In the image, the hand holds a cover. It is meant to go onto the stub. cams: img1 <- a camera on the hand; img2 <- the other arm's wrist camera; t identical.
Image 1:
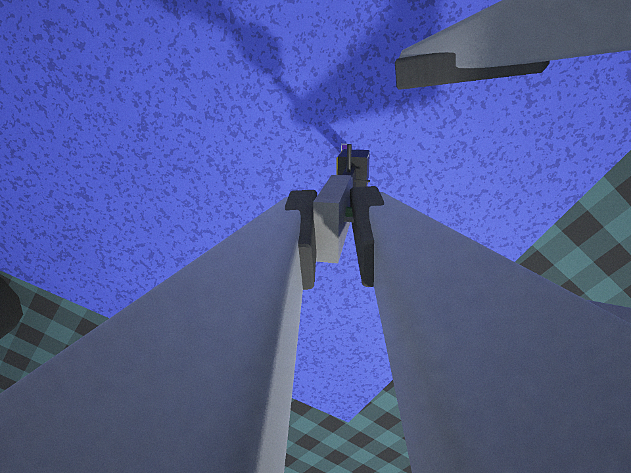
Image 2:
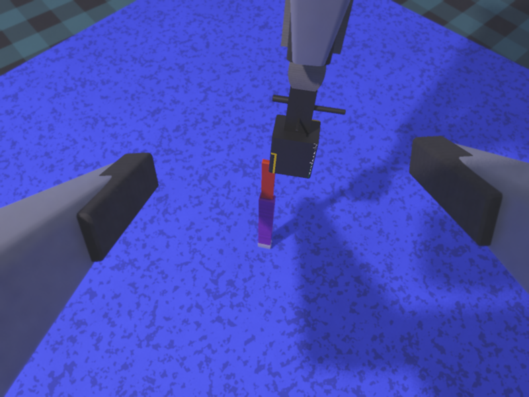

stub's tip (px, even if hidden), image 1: [352, 184]
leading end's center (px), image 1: [355, 167]
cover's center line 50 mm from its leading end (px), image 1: [338, 204]
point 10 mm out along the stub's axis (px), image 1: [354, 191]
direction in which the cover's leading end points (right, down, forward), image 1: [0.20, -0.42, 0.89]
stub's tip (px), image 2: [269, 161]
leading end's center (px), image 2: [290, 164]
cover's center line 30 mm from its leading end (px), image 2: [302, 94]
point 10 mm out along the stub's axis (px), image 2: [269, 145]
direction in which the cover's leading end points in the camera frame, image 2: [-0.06, 0.61, 0.79]
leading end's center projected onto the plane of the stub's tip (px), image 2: [290, 166]
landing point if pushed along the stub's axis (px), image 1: [355, 166]
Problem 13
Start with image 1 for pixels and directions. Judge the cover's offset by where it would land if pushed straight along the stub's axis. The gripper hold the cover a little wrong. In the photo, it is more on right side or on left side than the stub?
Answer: Right side
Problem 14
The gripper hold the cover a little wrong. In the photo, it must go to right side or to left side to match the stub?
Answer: Left side
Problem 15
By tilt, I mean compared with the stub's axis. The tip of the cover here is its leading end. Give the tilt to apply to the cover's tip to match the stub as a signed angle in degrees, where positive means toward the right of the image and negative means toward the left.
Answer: -9.3°
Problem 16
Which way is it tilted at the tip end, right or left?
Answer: right
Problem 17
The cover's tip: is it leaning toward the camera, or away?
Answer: away
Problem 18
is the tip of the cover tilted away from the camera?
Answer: yes
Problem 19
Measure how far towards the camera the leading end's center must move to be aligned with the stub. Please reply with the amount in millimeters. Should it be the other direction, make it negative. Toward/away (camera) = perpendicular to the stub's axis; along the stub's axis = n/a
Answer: -7.5
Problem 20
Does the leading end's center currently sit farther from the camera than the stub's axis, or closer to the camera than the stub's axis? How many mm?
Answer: closer, 7.5 mm
